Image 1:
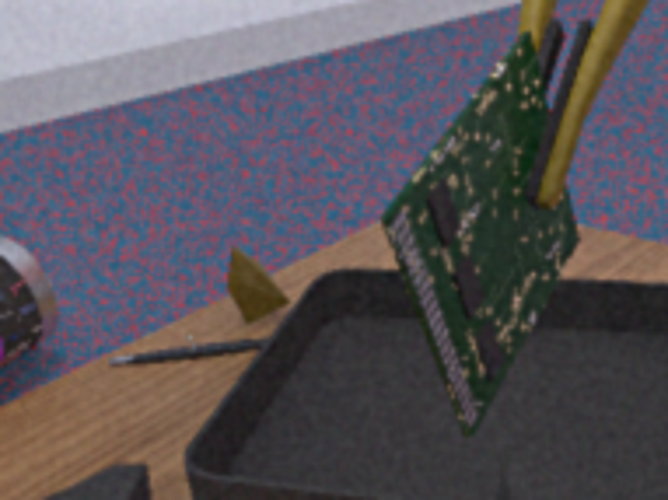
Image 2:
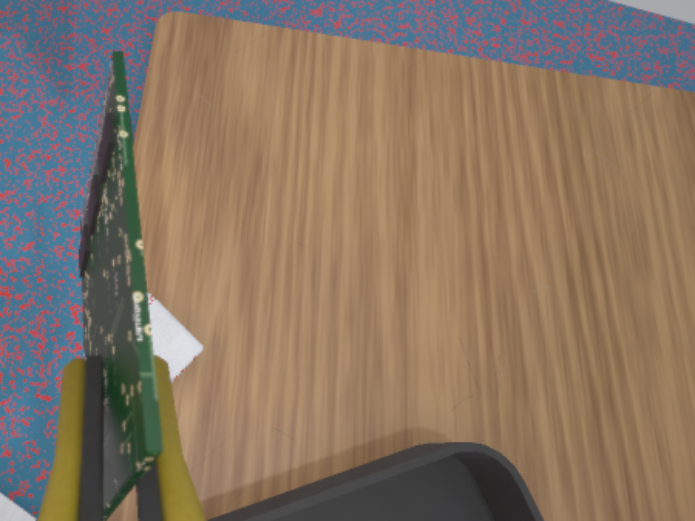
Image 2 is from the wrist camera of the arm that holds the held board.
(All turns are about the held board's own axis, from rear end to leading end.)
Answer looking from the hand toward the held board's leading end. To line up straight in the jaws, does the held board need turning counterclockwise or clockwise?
Counterclockwise
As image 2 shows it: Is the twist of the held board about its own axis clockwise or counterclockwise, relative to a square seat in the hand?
Clockwise
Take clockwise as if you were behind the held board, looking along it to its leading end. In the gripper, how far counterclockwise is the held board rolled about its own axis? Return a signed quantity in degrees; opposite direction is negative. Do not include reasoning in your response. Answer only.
-9.7
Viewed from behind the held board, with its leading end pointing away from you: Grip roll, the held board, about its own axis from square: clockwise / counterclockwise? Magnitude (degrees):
9.7° clockwise
